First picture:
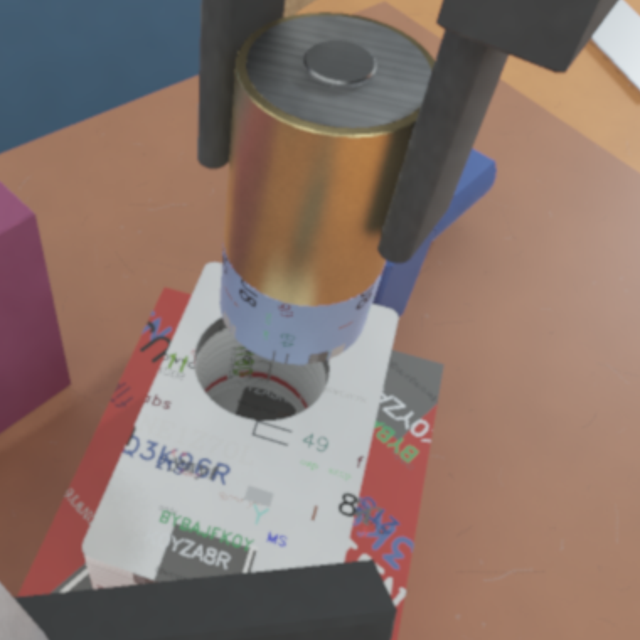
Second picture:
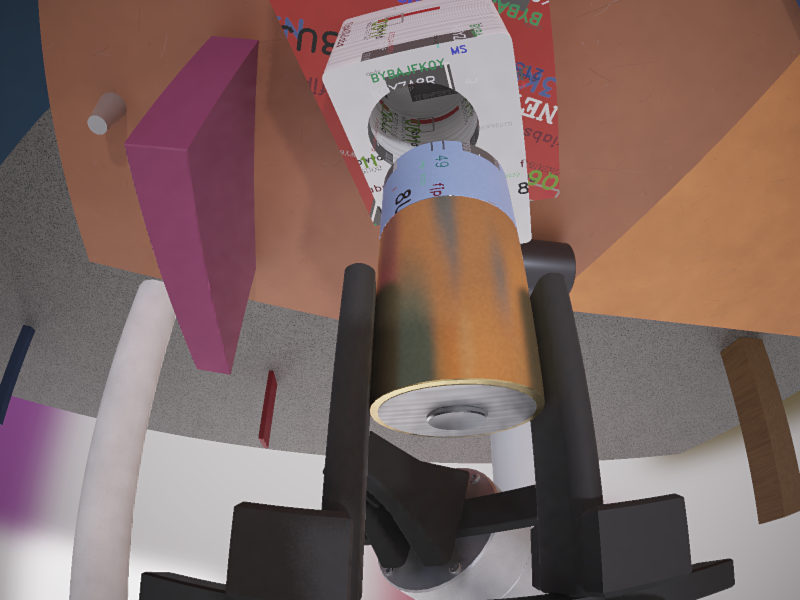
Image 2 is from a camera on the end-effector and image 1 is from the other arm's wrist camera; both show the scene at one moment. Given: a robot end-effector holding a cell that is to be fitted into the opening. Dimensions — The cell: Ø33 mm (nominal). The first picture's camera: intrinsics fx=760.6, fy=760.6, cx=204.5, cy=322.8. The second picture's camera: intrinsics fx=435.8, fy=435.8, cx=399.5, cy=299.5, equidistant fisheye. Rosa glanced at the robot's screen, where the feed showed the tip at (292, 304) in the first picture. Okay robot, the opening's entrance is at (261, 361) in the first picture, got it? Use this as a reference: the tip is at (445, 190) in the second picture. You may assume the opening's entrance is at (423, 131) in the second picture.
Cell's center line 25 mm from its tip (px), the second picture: (450, 263)

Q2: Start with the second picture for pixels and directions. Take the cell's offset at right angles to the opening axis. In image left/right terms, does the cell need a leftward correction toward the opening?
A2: Yes

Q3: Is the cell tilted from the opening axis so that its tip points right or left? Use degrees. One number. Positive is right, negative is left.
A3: 0

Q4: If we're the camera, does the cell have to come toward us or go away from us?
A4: toward us

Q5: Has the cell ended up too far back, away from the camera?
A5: Yes
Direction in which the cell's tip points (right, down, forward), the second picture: [0.02, -0.83, 0.56]
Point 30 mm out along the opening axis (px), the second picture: (425, 194)
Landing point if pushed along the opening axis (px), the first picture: (279, 371)
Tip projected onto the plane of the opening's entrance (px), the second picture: (440, 131)
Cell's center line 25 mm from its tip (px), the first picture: (308, 225)
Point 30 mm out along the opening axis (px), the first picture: (273, 286)
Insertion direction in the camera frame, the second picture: [0.02, -0.83, 0.56]

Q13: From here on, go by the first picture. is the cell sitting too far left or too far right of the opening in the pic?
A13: too far right

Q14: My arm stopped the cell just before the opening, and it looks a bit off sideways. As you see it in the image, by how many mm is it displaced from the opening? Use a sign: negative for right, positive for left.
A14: -4.9 mm
